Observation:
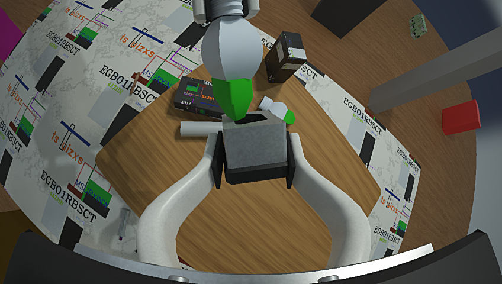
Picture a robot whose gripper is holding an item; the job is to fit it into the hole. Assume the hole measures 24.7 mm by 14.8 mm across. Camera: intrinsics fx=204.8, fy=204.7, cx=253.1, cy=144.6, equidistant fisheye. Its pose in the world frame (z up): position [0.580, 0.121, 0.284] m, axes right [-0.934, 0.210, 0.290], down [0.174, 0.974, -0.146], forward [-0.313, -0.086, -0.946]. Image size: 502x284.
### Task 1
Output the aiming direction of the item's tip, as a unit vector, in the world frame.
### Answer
[-0.06, 0.84, -0.54]

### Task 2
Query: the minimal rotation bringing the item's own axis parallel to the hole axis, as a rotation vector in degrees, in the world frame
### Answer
[8, -2, -3]

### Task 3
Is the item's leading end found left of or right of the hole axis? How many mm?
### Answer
6 mm left

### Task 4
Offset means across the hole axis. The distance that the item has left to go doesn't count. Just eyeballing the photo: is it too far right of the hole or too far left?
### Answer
It's too far left.

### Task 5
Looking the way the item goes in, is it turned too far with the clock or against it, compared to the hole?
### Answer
Against it

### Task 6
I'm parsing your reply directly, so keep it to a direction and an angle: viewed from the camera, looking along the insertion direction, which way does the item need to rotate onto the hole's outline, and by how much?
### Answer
clockwise 19°

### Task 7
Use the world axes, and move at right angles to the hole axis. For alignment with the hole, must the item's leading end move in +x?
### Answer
No

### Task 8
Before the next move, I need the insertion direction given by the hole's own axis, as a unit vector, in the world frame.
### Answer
[0.00, 0.91, -0.42]

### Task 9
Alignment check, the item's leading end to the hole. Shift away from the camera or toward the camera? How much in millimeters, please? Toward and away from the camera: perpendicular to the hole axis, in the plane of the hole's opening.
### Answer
Can't tell exactly from this view: somewhere between 6 mm toward and 5 mm away. I'd look again from closer, or from another side.

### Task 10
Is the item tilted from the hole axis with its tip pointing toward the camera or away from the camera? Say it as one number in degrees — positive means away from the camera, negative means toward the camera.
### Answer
+9

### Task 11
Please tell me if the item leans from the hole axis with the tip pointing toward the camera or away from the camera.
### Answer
Away

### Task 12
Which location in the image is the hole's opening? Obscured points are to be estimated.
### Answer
(249, 117)

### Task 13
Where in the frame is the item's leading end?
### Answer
(236, 116)

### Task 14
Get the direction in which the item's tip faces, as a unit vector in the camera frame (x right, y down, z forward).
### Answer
[0.08, 0.89, 0.46]

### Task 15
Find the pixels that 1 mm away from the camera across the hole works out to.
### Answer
0.4

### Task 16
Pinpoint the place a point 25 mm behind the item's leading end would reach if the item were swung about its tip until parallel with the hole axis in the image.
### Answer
(231, 62)

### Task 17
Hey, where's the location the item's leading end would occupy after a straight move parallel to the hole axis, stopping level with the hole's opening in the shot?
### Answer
(236, 118)
